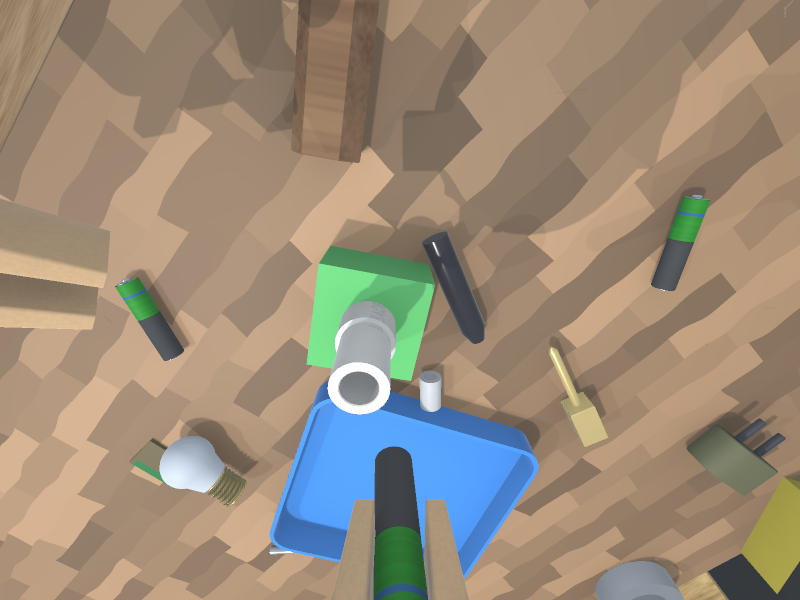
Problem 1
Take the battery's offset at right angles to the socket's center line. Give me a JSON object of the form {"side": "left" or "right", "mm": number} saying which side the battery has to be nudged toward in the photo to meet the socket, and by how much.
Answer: {"side": "left", "mm": 12}

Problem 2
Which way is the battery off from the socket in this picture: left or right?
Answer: right

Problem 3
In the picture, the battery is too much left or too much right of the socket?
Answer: Too much right

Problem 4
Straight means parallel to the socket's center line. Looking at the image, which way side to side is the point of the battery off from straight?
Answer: Left

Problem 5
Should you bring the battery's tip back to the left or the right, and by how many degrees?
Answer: The right, 2.0°

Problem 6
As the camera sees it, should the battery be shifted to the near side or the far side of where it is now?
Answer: the near side

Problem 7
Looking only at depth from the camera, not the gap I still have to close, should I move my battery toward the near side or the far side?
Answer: Toward the near side.

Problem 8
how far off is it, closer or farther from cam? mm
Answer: farther, 9 mm

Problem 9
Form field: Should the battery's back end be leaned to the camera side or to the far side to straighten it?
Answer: The back end should be leaned 3.3° to the far side.
